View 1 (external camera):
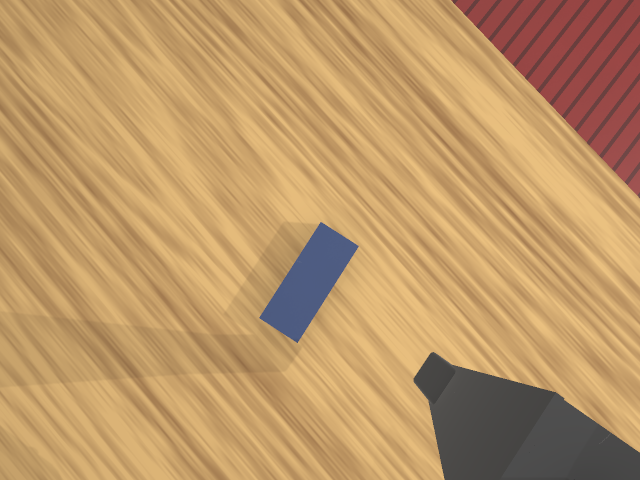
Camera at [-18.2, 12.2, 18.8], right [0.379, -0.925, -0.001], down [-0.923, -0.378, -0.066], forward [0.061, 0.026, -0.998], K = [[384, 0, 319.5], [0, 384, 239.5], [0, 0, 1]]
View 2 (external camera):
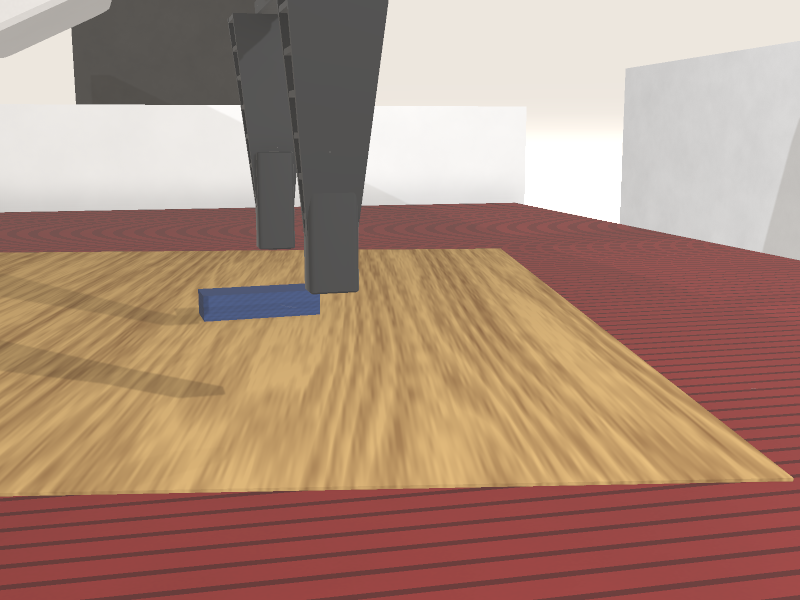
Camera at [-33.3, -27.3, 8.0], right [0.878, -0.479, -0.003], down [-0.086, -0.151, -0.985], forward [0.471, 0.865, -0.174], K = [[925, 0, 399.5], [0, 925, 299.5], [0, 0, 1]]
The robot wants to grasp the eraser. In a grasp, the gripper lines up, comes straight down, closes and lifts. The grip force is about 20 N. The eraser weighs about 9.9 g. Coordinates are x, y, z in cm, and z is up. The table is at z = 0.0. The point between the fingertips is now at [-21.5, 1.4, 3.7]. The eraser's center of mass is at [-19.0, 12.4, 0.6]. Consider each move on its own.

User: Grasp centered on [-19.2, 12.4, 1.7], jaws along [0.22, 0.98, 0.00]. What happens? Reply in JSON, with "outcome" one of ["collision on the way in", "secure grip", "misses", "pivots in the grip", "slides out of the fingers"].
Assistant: {"outcome": "misses"}

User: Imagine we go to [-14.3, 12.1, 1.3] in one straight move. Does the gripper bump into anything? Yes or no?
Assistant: No

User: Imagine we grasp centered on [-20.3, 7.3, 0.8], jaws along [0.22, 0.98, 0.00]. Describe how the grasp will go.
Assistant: A finger hits the eraser on the way in.
